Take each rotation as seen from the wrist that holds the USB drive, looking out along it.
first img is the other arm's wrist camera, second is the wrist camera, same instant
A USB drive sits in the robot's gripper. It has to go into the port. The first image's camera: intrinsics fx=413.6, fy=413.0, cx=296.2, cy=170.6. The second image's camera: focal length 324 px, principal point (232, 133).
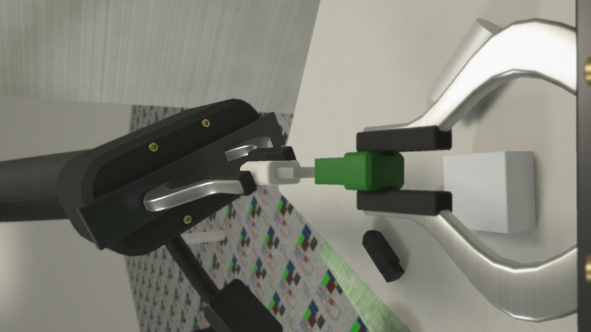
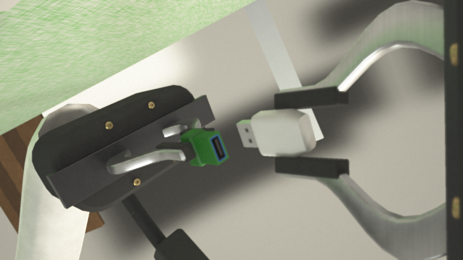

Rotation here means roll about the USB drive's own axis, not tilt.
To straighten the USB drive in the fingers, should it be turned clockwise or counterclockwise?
clockwise

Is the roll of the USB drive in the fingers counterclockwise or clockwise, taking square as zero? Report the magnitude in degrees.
counterclockwise, 25 deg
